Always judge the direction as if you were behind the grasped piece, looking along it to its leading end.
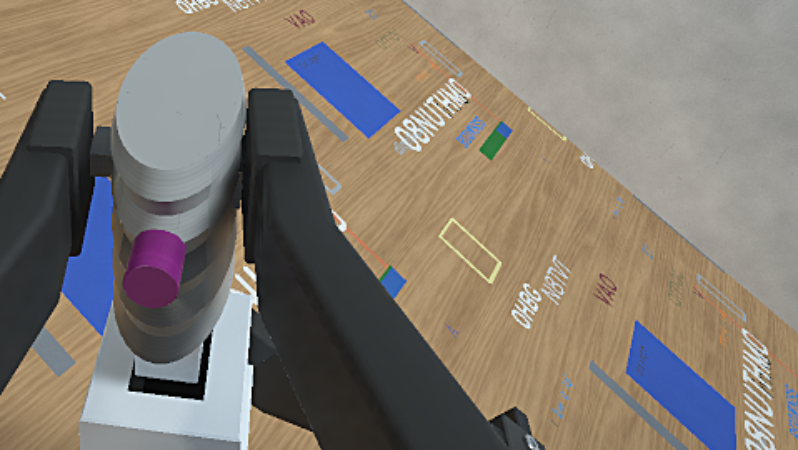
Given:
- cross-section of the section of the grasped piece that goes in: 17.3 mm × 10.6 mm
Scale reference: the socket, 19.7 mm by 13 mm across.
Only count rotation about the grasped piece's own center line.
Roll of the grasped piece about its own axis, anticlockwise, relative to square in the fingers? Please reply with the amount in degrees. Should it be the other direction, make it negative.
-6
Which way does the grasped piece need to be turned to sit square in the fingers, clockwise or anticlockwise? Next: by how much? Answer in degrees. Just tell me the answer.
anticlockwise, 6°
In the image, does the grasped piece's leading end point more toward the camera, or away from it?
away
